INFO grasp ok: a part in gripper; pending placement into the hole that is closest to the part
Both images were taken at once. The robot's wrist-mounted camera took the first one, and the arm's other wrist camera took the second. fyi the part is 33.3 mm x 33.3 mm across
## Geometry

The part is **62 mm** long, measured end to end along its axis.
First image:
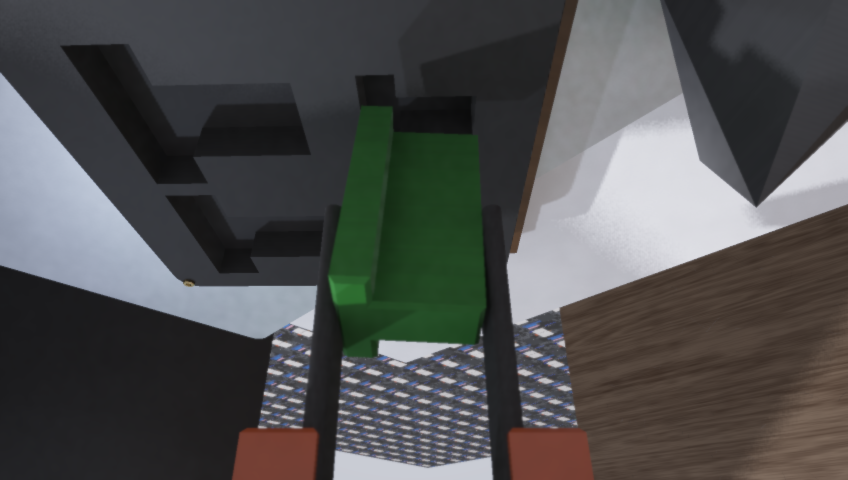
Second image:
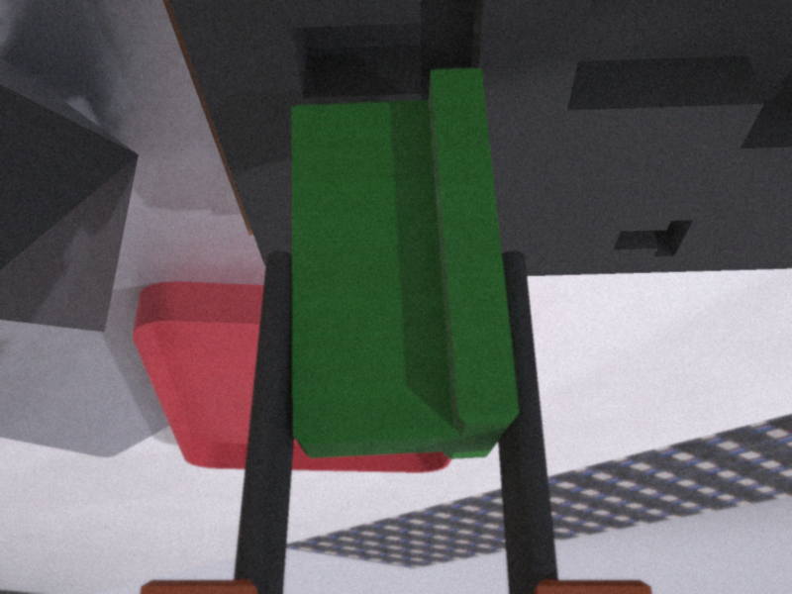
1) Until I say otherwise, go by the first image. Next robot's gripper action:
Tilt the part's rear end 2° to the right and 8° further from the camera, pivoting on its leading end. Twist it 2° anticlockwise, as seen from its rear end. Then slide it straight in.
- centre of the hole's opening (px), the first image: [418, 119]
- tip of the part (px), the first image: [420, 151]
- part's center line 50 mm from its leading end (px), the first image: [411, 285]
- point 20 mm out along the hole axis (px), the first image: [417, 167]
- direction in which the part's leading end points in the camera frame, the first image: [0.05, -0.75, 0.66]
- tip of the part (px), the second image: [384, 121]
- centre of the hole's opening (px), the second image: [387, 61]
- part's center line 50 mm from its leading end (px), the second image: [398, 377]
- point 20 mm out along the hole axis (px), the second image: [388, 140]
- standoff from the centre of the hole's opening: 0.0146 m
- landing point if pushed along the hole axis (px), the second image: [384, 65]
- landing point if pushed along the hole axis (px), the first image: [420, 117]
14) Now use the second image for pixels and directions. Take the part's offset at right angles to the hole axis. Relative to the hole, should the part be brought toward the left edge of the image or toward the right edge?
It should be brought toward the right edge.
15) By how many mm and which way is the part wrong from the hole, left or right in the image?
0.8 mm left
